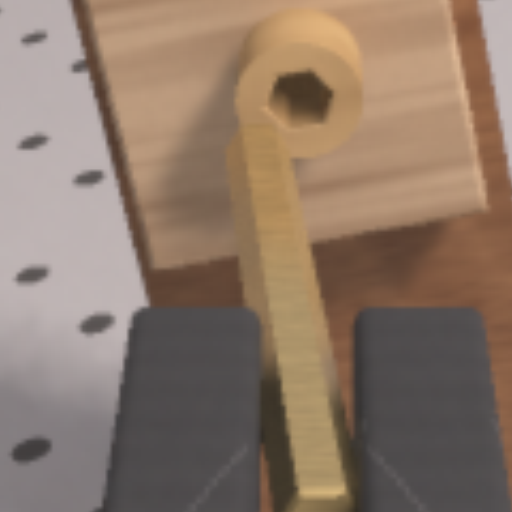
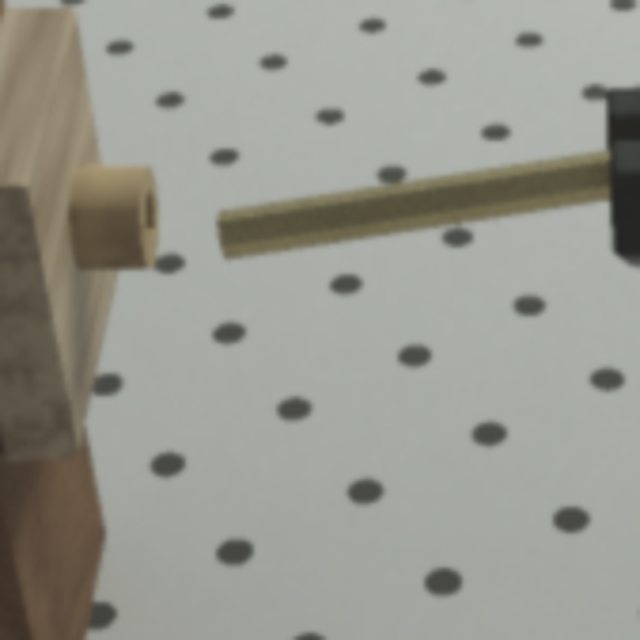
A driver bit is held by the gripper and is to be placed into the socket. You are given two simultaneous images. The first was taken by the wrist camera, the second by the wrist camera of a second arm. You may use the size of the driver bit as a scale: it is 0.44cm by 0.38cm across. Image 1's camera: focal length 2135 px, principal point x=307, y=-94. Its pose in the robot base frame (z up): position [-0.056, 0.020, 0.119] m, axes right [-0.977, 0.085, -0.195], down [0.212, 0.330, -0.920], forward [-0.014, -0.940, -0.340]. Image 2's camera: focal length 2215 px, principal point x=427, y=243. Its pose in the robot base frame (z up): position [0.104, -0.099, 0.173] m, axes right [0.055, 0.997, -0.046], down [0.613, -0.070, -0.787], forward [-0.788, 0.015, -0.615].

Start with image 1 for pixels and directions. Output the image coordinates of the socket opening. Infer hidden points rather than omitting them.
x=299, y=101
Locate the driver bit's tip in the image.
x=256, y=149
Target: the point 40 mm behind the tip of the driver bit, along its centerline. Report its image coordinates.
x=304, y=422
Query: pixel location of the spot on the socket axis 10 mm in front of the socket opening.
x=299, y=165
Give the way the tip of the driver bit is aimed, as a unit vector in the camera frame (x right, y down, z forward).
[-0.08, -0.24, 0.97]
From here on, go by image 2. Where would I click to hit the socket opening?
x=150, y=217
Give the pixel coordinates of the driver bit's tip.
x=220, y=236
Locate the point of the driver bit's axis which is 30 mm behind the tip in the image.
x=557, y=183
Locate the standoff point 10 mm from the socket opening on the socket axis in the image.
x=261, y=215
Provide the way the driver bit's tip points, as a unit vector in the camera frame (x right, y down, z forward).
[-0.99, 0.15, 0.03]
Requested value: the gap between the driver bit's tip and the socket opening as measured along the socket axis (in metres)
0.007 m
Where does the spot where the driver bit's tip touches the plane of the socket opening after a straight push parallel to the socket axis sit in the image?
x=145, y=237
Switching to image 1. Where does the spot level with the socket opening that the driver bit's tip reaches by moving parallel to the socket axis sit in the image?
x=258, y=107
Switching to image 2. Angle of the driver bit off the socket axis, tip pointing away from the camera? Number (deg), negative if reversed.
-1
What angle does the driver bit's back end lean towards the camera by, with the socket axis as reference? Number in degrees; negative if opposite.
-1
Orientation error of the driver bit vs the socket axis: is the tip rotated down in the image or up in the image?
Down
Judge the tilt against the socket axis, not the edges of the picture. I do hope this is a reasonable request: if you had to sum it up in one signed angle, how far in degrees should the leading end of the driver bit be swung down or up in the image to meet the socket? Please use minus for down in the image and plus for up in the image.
+8°
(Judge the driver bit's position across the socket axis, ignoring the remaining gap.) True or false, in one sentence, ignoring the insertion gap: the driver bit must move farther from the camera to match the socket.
True, it must move farther from the camera.
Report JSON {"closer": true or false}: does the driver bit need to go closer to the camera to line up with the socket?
{"closer": false}
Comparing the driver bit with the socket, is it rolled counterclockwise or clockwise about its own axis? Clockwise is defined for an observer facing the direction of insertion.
Clockwise
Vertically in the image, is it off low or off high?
Low
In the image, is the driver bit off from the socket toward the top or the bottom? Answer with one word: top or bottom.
bottom
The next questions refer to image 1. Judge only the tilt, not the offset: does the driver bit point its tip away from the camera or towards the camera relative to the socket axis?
Away
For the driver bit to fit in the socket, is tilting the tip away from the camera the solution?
No
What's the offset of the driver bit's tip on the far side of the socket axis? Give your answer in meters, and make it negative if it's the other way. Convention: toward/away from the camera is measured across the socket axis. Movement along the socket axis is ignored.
0.001
